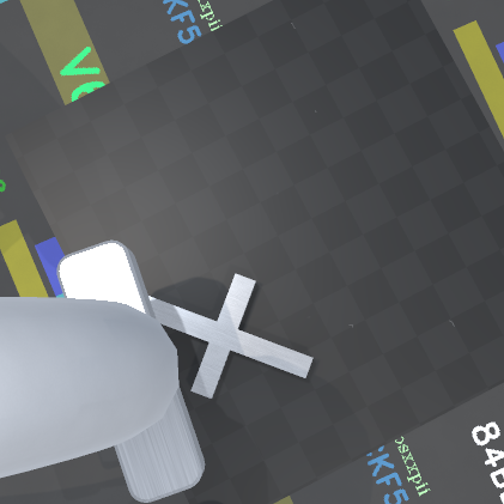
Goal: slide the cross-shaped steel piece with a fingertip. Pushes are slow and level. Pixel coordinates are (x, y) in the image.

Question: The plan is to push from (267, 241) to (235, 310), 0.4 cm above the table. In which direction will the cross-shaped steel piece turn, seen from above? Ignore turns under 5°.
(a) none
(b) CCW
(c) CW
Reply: a
